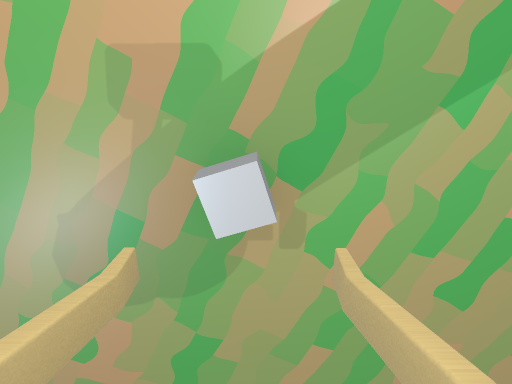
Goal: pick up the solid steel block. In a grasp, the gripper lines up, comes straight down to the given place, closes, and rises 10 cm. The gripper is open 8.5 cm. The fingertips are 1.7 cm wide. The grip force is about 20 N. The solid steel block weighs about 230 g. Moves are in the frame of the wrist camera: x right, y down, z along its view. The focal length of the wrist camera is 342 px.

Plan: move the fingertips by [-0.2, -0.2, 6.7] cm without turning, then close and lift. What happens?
It slips out as the fingers close.
